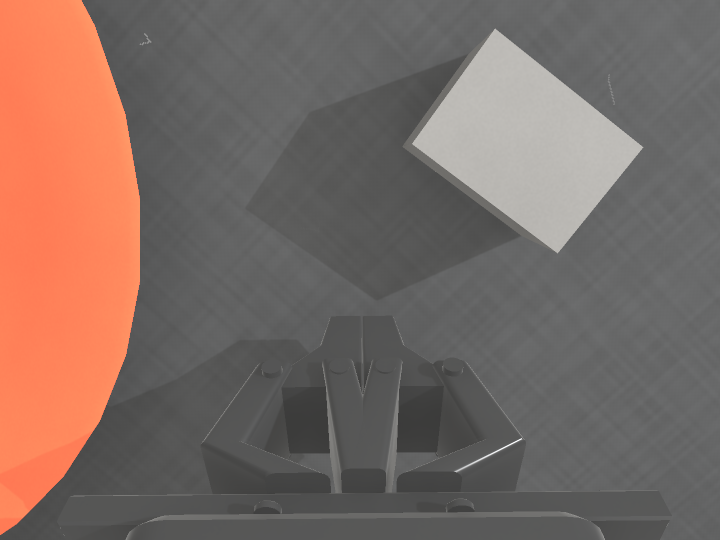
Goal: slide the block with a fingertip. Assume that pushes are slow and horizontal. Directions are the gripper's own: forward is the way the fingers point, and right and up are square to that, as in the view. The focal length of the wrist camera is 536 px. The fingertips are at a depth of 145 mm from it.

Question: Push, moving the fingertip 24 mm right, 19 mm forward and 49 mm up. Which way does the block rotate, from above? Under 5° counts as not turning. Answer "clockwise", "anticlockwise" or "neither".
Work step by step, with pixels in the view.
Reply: The push goes from (362, 348) to (456, 149).
In the view, it goes mostly up.
The center of mass is at (510, 146).
The push's line passes left of the center of mass.
Pushing up, left of the center of mass, turns it clockwise.
Answer: clockwise
